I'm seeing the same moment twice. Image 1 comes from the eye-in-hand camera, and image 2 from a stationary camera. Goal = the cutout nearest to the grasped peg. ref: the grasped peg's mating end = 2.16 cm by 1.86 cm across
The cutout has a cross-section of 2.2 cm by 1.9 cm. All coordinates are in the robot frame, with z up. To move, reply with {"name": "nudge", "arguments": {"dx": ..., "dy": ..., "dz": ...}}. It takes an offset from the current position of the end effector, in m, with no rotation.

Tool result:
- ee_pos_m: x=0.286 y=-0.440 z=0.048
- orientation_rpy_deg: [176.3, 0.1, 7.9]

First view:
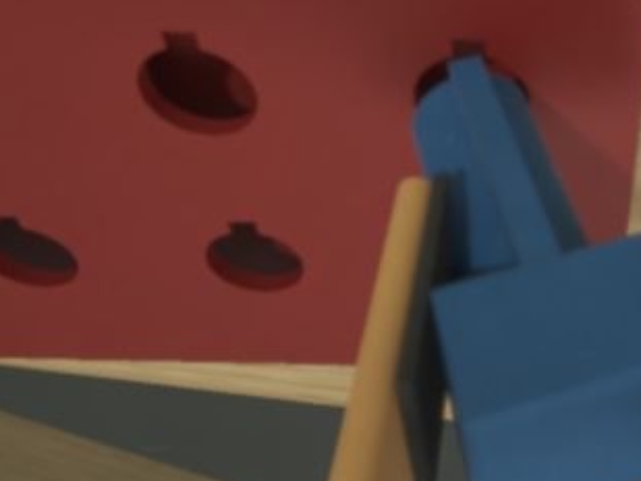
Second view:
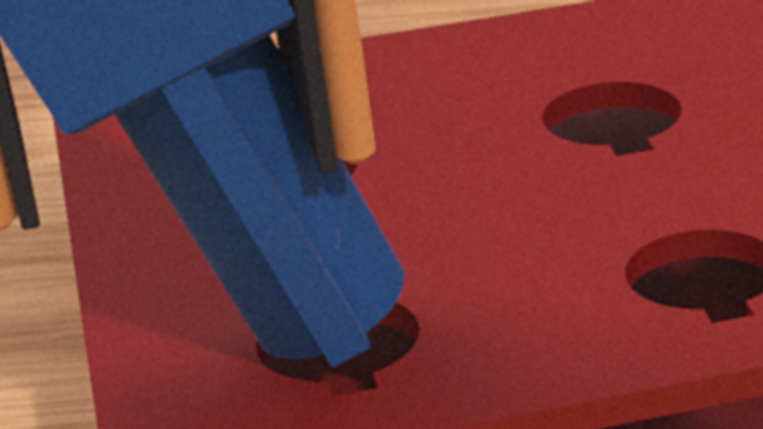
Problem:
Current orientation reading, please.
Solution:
[176.3, 0.1, 7.9]

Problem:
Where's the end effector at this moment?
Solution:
x=0.286 y=-0.440 z=0.048
